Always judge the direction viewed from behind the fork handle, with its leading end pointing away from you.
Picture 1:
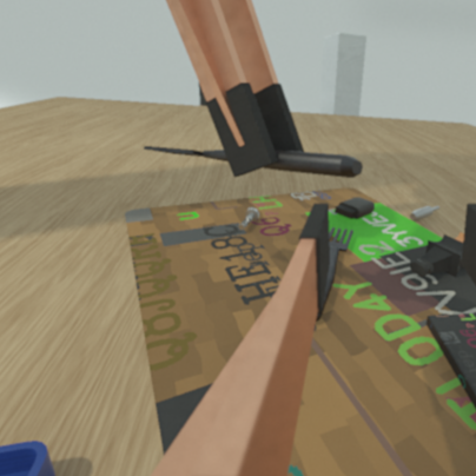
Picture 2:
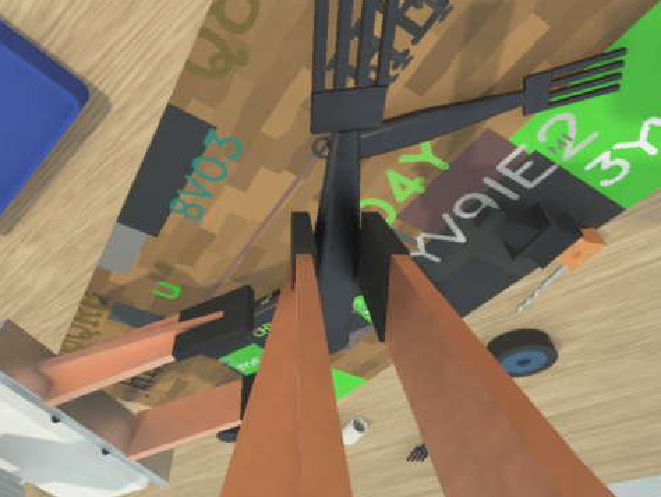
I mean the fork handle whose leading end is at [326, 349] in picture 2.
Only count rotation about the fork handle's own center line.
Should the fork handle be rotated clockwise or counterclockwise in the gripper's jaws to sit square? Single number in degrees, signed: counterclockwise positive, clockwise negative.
-16
